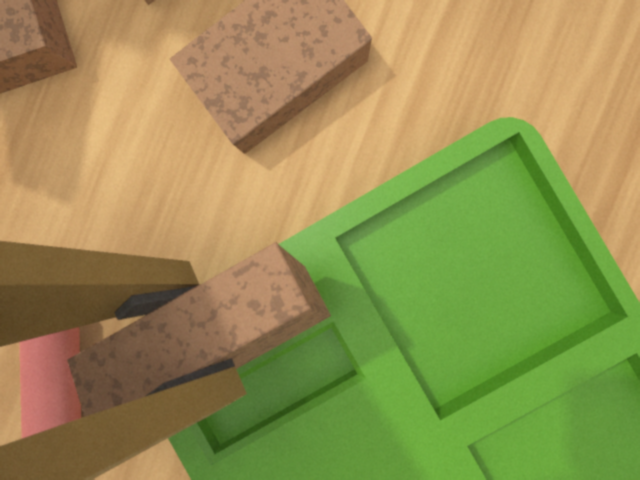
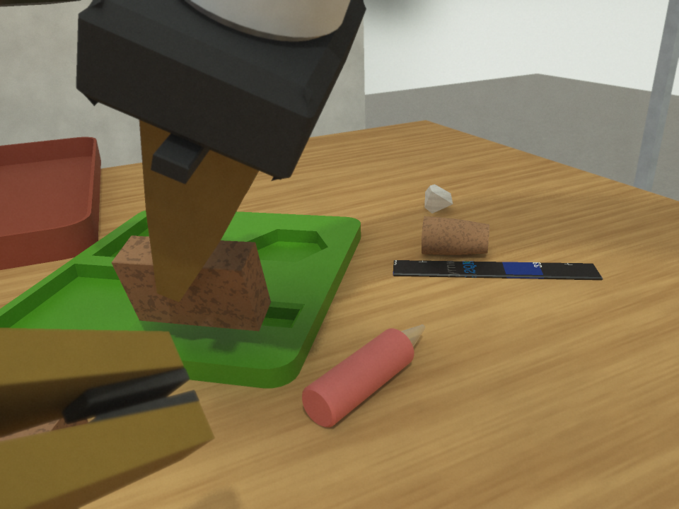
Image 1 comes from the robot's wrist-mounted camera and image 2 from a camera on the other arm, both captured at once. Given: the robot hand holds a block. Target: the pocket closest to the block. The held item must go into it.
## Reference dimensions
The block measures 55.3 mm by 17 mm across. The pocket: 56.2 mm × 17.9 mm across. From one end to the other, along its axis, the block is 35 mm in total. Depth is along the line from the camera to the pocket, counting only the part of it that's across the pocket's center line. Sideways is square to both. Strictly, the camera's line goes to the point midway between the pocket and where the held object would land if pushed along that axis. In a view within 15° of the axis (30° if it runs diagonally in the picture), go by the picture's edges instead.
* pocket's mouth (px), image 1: (271, 393)
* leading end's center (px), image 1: (238, 335)
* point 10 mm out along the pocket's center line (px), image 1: (266, 406)
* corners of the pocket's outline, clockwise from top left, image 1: (186, 411), (331, 329), (358, 376), (212, 457)
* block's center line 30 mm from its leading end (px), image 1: (193, 335)
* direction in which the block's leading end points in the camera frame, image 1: [0.16, 0.24, 0.96]
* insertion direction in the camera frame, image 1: [0.04, 0.00, 1.00]
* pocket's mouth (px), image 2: (238, 310)
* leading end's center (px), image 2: (205, 311)
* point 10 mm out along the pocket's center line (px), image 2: (236, 292)
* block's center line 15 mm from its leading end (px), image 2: (196, 287)
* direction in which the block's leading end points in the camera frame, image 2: [0.11, 0.75, 0.65]
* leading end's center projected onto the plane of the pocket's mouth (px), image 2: (209, 336)
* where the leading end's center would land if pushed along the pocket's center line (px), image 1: (248, 325)
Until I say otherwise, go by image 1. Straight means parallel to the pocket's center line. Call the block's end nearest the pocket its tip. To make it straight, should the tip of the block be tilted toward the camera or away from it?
The tip should be tilted 9° toward the camera.
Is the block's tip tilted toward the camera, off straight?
No.
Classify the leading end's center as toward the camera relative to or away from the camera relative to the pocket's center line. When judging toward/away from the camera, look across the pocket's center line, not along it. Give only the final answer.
toward
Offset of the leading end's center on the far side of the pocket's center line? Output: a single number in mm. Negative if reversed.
-15.4
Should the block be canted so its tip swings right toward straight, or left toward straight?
Left
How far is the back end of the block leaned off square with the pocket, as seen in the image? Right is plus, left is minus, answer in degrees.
-13°
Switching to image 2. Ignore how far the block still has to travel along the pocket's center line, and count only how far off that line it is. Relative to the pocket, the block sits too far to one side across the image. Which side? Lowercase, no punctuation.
left
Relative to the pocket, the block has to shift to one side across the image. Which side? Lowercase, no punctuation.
right
